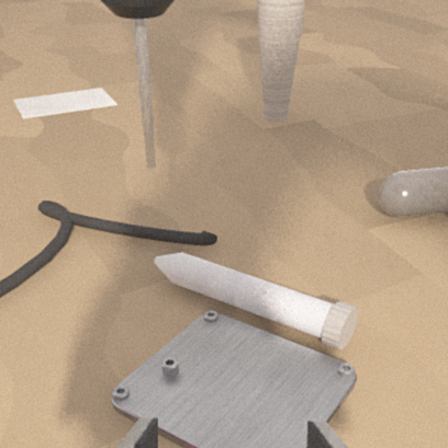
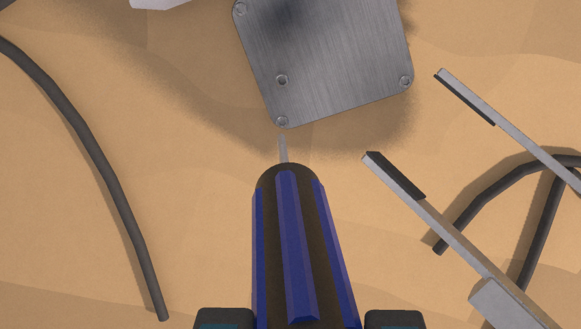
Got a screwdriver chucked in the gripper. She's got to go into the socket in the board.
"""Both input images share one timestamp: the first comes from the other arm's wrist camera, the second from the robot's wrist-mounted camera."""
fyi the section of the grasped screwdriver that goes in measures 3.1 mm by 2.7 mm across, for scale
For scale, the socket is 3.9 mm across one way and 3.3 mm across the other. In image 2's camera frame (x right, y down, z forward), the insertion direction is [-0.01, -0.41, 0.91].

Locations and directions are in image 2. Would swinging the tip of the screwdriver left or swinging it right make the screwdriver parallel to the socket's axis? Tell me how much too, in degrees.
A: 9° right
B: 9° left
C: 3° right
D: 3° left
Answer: C

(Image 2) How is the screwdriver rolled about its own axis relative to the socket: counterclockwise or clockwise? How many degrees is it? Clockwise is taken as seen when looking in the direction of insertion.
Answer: Can't tell exactly from this view: somewhere between 47° clockwise and 10° clockwise. I'd look again from closer, or from another side.

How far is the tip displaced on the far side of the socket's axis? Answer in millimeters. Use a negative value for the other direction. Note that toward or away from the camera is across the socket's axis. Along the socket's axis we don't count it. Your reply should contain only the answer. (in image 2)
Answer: -0.5
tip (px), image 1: [151, 166]
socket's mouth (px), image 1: [169, 362]
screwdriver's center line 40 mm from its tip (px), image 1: [138, 4]
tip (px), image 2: [280, 137]
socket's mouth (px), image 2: [282, 81]
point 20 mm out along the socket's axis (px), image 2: [282, 93]
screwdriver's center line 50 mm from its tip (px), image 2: [290, 208]
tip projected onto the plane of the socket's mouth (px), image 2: [282, 80]
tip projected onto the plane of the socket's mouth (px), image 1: [170, 361]
